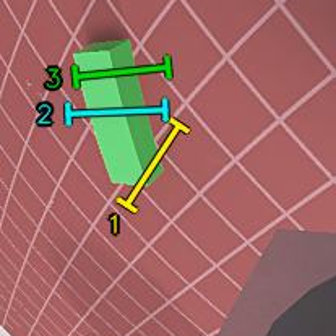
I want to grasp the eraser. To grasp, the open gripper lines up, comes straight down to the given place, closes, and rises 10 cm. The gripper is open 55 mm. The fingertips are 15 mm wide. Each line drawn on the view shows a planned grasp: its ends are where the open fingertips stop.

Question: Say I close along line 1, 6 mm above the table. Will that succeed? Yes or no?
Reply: No
